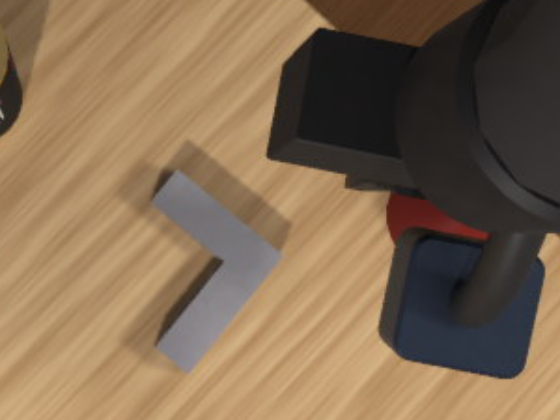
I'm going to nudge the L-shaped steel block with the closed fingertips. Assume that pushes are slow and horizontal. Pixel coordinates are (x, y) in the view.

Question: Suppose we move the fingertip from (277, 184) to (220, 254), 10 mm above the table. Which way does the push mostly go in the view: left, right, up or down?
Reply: down

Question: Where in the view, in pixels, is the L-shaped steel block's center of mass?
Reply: (210, 268)

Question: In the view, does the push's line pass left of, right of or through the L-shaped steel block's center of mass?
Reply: Through it

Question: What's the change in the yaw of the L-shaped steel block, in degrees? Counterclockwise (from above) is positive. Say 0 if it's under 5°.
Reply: 0
